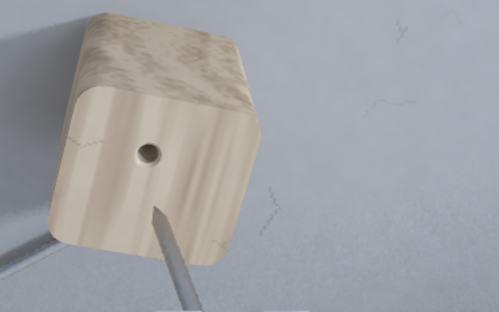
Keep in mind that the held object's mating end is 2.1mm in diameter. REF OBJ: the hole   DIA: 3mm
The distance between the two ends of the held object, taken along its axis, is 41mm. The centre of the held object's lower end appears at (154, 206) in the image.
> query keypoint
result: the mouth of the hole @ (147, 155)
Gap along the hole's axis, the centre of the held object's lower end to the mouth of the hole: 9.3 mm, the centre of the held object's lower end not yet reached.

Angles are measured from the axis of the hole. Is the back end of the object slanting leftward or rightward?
It slants rightward.

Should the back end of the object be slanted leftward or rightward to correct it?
It should be slanted leftward.

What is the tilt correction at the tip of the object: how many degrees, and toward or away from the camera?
3° away from the camera

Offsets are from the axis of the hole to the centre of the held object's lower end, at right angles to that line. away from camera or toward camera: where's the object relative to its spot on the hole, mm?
away from camera, 2.2 mm

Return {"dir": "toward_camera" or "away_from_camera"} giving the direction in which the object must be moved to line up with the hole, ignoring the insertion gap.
{"dir": "toward_camera"}
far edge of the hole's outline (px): (148, 164)
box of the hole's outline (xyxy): [137, 145, 158, 164]
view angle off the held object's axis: 37 degrees
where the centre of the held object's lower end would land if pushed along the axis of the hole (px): (153, 168)
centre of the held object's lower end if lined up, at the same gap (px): (148, 192)
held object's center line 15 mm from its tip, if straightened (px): (157, 282)
